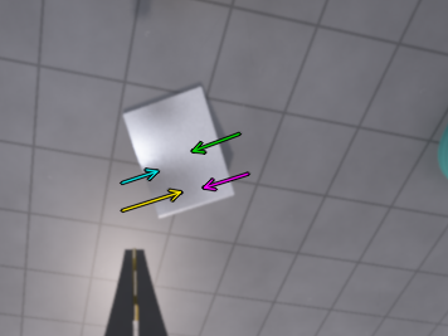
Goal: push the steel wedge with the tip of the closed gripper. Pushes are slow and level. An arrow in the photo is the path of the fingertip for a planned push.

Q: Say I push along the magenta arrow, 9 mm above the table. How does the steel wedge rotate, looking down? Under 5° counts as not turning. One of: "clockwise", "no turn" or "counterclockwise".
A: clockwise
